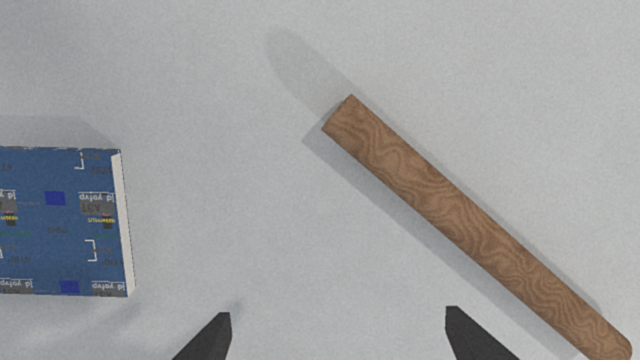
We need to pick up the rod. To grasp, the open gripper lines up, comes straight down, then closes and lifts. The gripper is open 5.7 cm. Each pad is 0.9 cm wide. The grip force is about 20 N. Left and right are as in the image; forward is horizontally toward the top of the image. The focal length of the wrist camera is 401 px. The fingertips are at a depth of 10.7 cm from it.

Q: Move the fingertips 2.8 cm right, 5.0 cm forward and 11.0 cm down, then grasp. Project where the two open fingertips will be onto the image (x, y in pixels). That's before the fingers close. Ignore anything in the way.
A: [331, 100] and [447, 95]

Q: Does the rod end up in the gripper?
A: No
